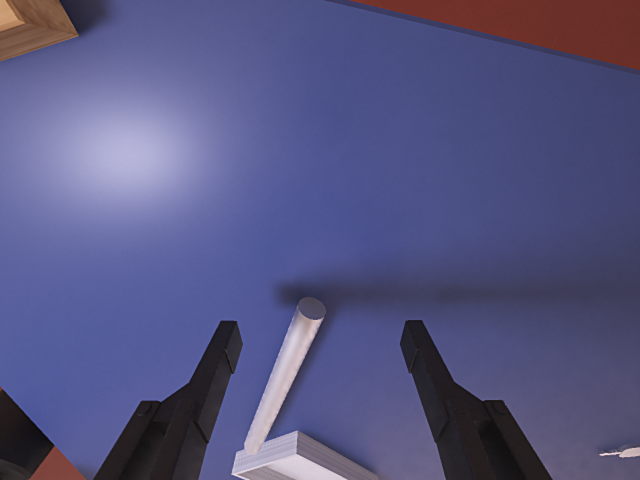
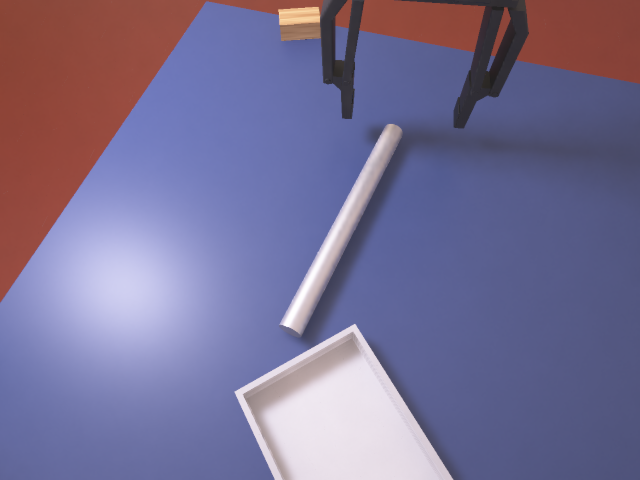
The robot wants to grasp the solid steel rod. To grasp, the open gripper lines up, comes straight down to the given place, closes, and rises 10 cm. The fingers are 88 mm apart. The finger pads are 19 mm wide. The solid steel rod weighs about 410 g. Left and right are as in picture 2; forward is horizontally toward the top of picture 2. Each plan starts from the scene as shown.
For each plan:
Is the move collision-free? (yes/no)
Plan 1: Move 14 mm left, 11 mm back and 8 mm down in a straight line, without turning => yes
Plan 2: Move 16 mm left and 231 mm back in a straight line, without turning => yes
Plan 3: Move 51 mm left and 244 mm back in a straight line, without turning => yes
